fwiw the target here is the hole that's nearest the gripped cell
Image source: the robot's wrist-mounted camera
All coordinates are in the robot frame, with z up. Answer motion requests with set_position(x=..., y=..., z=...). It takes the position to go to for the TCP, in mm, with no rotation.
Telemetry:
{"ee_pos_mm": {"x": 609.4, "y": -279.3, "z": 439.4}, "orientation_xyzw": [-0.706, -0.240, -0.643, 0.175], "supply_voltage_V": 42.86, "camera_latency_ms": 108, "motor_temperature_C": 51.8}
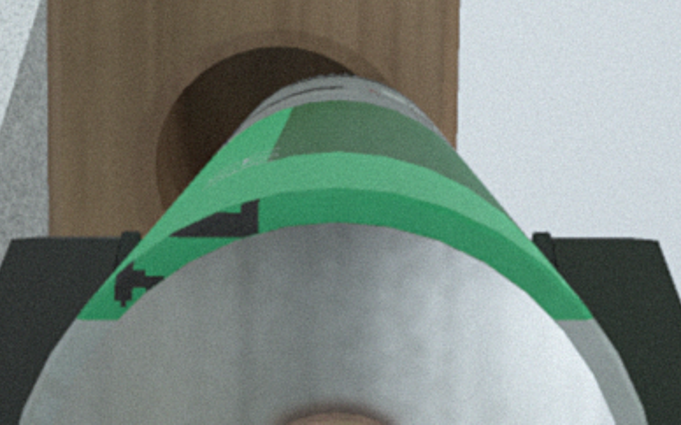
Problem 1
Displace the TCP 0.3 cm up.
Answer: set_position(x=609.4, y=-279.3, z=442.4)
